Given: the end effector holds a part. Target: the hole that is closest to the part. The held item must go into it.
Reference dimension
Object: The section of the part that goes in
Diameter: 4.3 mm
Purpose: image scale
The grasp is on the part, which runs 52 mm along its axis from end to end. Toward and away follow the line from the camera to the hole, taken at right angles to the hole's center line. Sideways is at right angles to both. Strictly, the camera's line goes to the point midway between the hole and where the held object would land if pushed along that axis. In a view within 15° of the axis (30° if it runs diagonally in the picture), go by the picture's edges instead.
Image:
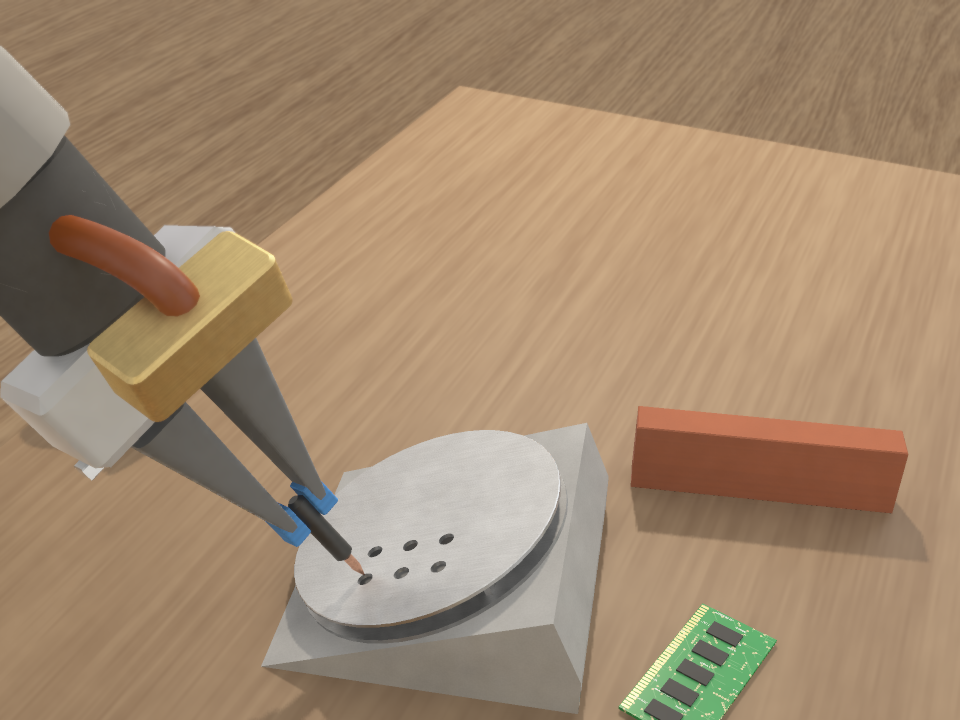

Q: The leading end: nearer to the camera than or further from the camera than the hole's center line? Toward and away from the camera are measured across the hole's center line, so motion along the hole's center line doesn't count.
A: Further

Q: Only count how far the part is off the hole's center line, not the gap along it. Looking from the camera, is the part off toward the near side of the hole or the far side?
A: Far side

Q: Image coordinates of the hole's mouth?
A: (365, 579)

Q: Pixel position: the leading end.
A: (364, 575)

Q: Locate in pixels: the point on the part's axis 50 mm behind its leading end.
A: (296, 503)

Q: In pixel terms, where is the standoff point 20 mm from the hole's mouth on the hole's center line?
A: (346, 545)

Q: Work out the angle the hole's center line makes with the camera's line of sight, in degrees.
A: 55°

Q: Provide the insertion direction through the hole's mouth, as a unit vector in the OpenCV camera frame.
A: [0.36, 0.81, 0.47]

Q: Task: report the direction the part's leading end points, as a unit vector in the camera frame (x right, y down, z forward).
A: [0.53, 0.70, 0.48]

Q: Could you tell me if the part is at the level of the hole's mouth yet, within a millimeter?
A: Yes

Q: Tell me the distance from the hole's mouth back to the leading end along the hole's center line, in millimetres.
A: 0.2 mm

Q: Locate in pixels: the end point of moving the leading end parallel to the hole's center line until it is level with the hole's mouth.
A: (364, 575)

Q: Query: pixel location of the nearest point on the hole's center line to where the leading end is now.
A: (364, 578)

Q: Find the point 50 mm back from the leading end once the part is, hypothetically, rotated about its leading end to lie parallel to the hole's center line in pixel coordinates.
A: (317, 489)
